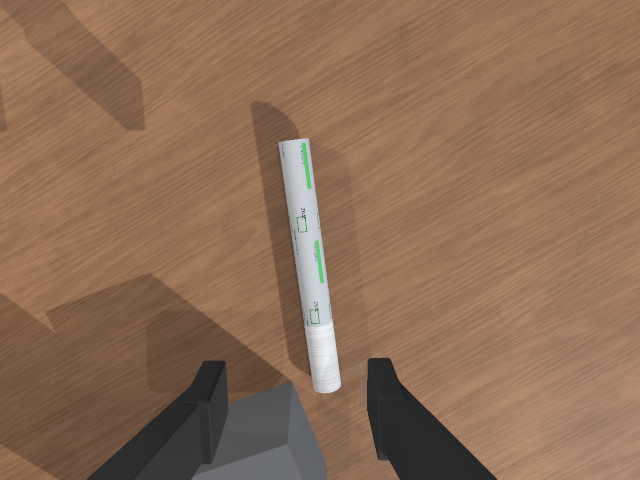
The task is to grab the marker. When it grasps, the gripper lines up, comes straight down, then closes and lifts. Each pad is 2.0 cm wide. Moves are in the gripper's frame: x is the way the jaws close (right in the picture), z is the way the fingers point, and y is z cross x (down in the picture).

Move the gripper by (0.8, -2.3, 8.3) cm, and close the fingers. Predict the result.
It's held firmly, and lifts cleanly.

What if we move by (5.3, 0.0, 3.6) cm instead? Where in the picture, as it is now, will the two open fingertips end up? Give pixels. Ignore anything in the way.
(355, 346) and (471, 344)

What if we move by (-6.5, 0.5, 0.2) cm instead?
(61, 399) and (200, 396)
